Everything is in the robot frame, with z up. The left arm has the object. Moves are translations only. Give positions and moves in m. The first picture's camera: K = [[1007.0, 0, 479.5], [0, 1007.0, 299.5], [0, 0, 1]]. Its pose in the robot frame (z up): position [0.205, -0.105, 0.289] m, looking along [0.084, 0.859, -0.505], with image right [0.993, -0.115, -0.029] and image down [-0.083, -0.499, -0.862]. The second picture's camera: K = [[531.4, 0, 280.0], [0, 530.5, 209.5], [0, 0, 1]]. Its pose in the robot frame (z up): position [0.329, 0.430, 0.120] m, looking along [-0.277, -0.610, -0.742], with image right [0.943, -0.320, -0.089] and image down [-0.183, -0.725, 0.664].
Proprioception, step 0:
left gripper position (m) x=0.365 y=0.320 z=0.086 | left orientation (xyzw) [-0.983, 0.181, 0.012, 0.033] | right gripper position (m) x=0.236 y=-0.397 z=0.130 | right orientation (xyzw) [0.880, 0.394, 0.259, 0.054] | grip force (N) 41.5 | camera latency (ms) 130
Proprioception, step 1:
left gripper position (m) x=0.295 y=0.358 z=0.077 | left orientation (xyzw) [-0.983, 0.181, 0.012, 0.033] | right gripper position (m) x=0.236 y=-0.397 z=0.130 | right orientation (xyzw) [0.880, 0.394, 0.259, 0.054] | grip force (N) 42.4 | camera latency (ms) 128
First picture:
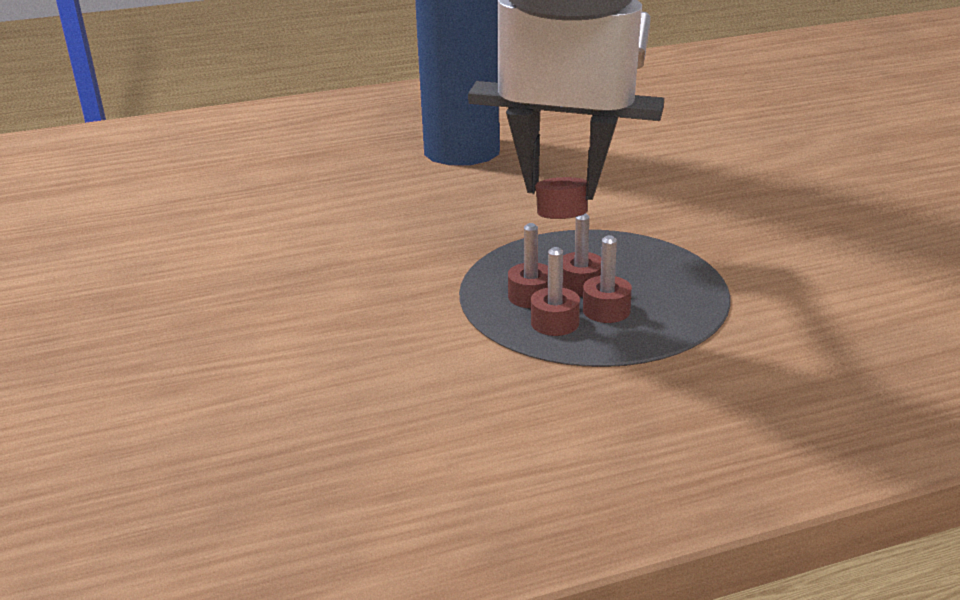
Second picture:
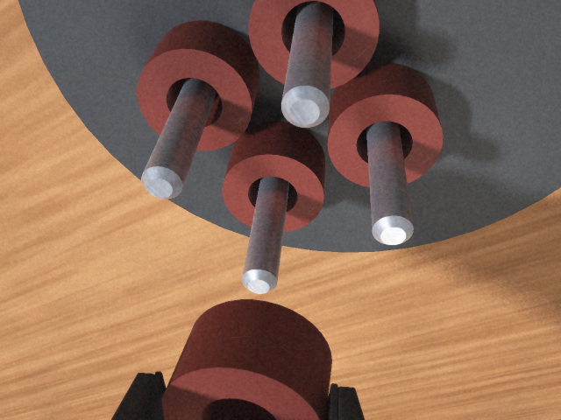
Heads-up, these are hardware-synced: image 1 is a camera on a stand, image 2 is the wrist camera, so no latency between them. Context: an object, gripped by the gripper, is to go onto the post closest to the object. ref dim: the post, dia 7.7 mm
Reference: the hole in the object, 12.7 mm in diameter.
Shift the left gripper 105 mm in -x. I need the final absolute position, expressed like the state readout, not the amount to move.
x=0.190 y=0.358 z=0.077
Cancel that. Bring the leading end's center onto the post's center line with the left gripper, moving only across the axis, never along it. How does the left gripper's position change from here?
x=-0.004 y=-0.003 z=0.000
